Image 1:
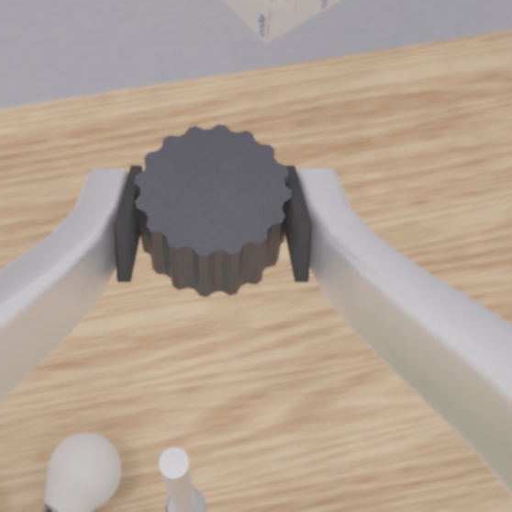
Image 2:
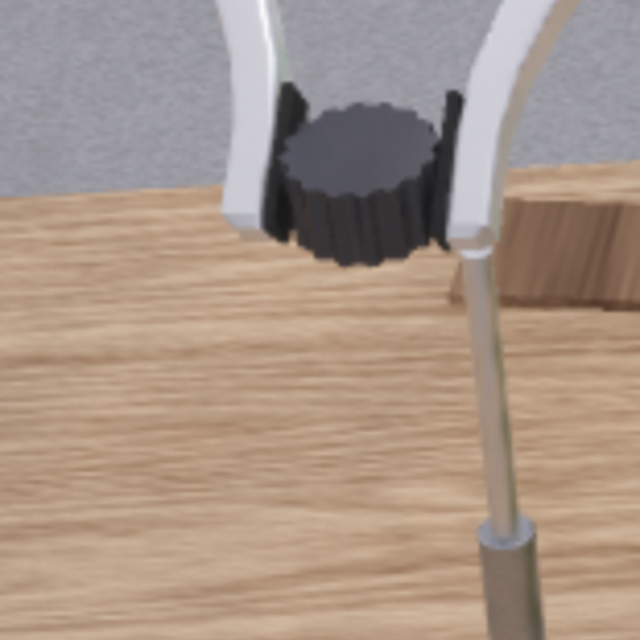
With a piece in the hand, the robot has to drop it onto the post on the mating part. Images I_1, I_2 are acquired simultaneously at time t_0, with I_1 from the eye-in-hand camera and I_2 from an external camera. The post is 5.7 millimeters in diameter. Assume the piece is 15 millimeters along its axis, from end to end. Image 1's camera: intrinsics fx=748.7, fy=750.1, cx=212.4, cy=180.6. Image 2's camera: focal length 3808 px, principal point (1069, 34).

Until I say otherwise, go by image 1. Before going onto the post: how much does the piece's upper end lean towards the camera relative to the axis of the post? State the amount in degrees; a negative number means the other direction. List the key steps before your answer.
Bottom at (212, 231)
10 mm back along its center line: (212, 201)
If it were straight, that would be at (212, 204)
The difference has a component of 3.0 px away from the camera
At about 5.23 px/mm, that's 3.0 / 5.23 = 0.6 mm
Its upper end leans asin(0.6 / 10) = 3° that way, so its bottom points towards the camera
So: -3
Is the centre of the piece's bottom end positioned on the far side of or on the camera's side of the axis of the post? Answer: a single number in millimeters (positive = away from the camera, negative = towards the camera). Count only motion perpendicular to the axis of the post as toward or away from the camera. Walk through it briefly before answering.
Image 1: bottom at (212, 231), post at (173, 462)
Image 2: bottom at (370, 219), post at (476, 249)
Let g be the gap along the axis, d the offset away from image 1's camera, and s the offset to the right in image 1
s ≈ 10.9 mm
In image 1 it looks 35.3 mm out along the axis: 0.18 g + 0.96 d - 0.19 s = 35.3
In image 2 it looks 6.8 mm out along the axis: 0.82 g - 0.57 d + 0.1 s = 6.8
Solving: g = 30.1 mm, d = 33.3 mm
So: +33.3
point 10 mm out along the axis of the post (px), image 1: (171, 452)
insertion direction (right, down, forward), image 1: [0.00, 0.51, 0.86]
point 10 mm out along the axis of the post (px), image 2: (471, 202)
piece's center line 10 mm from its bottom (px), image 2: (363, 171)
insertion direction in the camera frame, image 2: [0.00, 0.84, 0.54]
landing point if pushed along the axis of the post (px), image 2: (388, 363)
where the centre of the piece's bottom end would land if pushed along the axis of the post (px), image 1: (213, 294)
